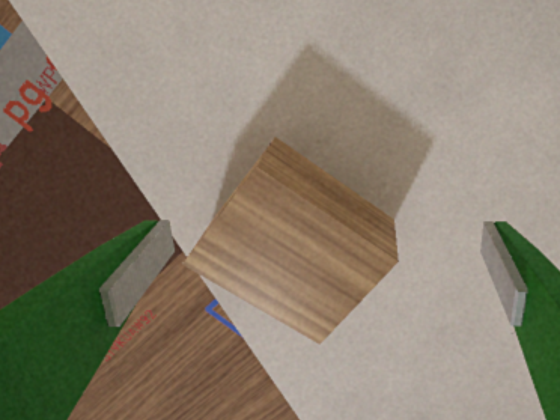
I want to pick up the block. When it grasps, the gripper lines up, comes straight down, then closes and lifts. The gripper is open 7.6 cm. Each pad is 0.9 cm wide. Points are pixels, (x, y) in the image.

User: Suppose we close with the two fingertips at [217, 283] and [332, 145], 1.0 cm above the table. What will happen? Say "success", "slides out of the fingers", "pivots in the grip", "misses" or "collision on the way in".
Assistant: success
